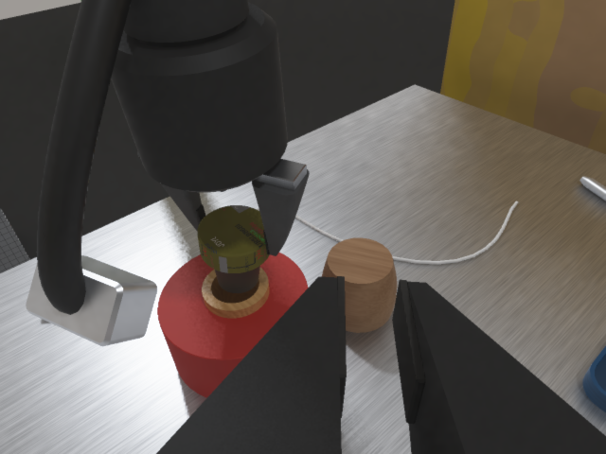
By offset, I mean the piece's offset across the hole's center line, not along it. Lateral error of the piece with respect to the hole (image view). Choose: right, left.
Right
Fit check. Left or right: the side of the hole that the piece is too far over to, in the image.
Right
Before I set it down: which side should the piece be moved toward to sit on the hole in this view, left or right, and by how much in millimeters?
Left, 2.8 millimeters
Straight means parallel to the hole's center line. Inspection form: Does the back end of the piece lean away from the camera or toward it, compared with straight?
The back end leans 5° toward the camera.
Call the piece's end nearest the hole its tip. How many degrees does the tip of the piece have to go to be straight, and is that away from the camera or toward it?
5°, toward the camera
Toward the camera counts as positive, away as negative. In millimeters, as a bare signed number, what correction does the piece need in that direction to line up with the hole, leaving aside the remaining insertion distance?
3.3
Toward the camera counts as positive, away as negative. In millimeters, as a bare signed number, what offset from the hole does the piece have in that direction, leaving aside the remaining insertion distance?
-3.3
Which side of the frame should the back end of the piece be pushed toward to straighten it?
Left
